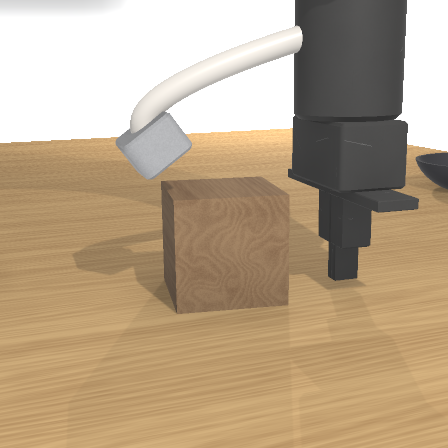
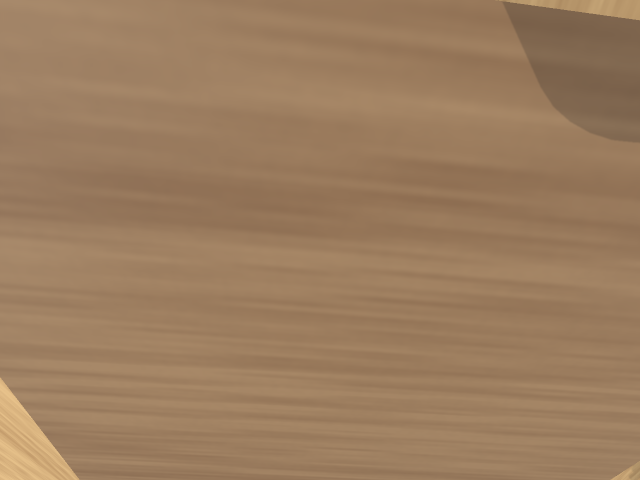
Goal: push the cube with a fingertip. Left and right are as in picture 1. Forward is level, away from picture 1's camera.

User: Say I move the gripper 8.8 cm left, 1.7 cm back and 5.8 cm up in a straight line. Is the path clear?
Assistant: No
